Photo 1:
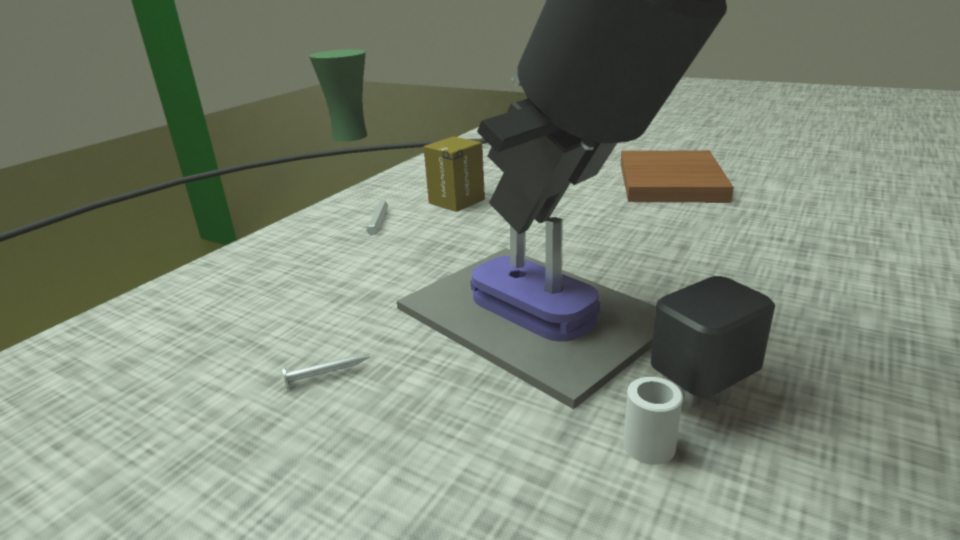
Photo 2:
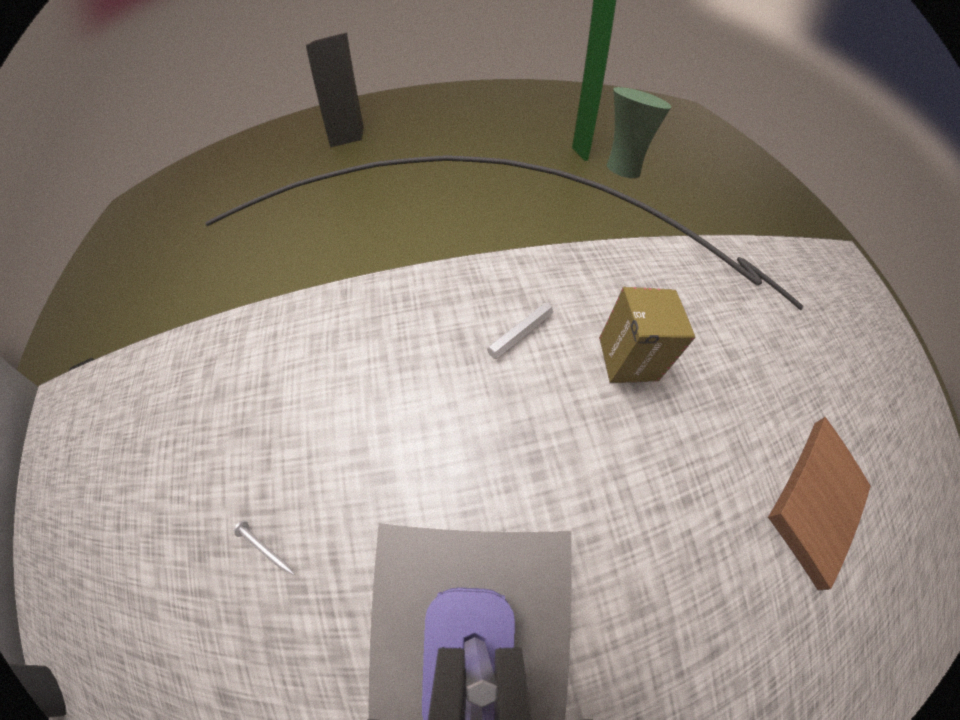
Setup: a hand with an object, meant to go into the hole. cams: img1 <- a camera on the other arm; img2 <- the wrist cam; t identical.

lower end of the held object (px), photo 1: [517, 265]
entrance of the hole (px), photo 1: [517, 273]
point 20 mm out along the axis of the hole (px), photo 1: [516, 236]
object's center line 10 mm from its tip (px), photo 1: [517, 246]
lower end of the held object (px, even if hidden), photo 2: [474, 647]
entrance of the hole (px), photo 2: [474, 644]
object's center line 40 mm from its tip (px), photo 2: [481, 687]
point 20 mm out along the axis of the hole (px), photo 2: [473, 659]
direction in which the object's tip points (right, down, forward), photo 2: [-0.05, 0.51, 0.86]
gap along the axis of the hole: 4.5 mm
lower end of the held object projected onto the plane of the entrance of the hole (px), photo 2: [474, 644]
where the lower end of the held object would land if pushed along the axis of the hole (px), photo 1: [517, 273]
